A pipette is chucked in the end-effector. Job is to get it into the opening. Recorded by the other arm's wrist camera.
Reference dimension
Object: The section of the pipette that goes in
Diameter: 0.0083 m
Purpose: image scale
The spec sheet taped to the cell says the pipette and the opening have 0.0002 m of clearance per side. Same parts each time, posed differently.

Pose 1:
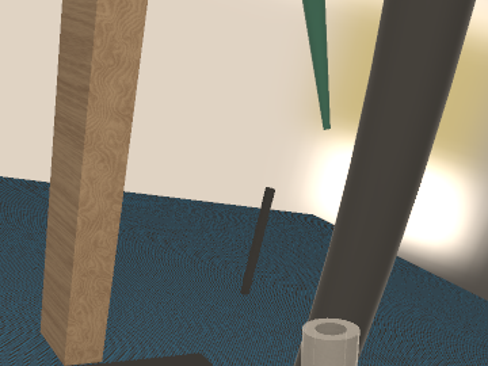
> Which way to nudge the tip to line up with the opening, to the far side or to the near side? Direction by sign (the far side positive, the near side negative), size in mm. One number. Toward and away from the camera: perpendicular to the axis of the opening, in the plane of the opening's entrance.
0.6
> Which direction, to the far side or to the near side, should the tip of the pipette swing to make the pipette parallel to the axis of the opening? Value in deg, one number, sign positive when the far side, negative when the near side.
-6
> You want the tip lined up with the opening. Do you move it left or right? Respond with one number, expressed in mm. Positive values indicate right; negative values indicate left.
3.1
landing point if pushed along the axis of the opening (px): (319, 329)

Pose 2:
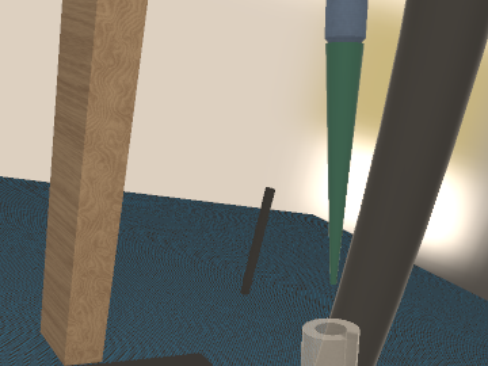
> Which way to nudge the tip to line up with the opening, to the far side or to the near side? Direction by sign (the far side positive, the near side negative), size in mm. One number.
0.0
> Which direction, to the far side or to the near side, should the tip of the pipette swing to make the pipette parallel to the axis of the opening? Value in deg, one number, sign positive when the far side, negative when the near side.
0
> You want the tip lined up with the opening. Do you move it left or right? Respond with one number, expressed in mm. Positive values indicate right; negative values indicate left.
0.0
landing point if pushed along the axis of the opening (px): (330, 328)

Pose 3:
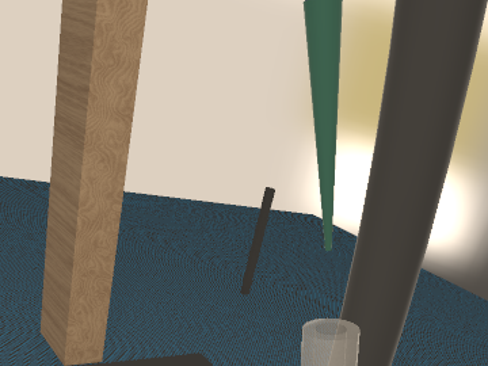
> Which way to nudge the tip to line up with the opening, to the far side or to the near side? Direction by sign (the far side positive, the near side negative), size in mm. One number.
-3.2
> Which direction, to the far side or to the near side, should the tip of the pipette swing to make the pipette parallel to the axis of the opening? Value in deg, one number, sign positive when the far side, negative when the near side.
-2
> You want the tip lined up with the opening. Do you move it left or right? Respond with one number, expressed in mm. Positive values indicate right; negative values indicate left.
1.6
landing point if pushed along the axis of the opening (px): (325, 324)

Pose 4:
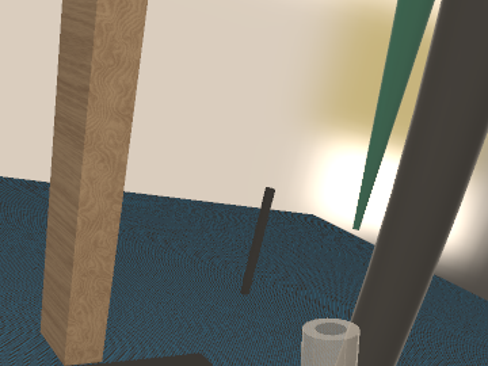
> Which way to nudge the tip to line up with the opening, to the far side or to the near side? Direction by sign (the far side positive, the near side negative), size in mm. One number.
1.4
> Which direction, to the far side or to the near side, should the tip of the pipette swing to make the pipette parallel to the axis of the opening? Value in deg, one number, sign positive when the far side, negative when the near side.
7
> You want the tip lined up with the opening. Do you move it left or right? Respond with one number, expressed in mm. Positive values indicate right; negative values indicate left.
-4.9
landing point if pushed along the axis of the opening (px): (349, 331)

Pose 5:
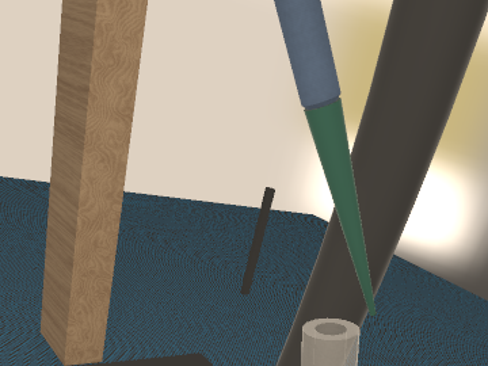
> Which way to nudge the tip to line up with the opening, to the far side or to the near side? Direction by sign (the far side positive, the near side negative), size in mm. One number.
-2.6
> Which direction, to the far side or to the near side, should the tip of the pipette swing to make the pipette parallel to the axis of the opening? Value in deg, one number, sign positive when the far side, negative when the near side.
-10
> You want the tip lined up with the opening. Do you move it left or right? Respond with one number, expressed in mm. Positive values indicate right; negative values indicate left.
-11.0
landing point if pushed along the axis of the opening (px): (371, 327)

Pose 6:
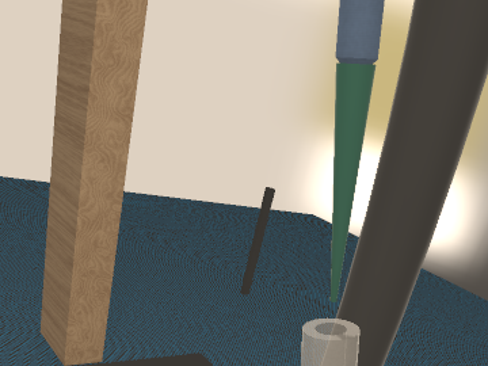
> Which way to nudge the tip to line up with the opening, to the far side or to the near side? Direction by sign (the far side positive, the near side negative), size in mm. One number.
2.1
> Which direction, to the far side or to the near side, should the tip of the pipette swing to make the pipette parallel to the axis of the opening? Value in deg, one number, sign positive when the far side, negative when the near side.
-4
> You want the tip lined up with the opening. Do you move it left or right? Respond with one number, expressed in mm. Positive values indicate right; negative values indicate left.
-0.3
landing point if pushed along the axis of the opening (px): (331, 331)

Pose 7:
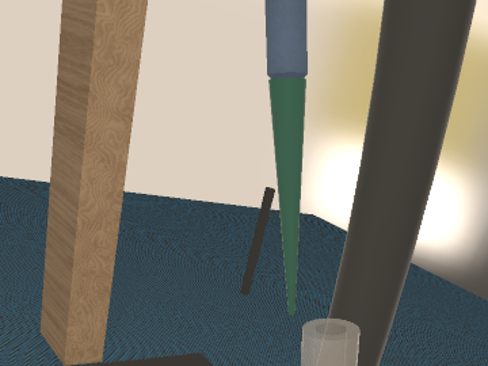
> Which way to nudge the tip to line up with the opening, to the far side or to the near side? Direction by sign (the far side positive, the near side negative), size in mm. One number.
4.8
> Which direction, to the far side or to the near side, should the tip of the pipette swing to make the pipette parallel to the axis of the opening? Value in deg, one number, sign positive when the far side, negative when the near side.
3
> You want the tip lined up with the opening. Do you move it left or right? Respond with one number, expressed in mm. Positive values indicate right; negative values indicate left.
10.4
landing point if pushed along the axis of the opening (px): (291, 334)

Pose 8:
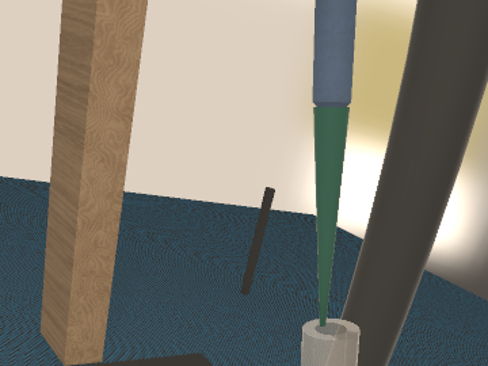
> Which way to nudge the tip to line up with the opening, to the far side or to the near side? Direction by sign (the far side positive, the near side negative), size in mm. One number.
-0.9
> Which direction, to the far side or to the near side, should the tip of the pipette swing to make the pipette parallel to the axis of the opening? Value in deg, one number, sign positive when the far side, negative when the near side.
0
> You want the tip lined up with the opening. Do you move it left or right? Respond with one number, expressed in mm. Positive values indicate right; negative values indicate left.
2.3
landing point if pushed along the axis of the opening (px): (322, 327)
